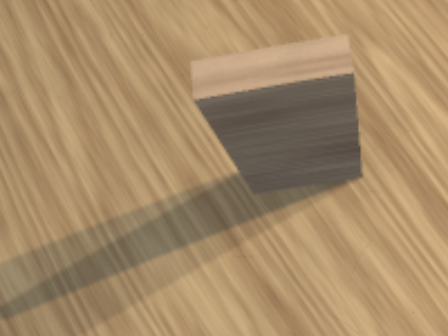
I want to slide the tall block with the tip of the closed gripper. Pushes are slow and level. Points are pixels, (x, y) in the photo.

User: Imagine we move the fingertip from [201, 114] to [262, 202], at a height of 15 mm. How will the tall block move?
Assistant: It slides, and turns counterclockwise by about 35° (seen from above).
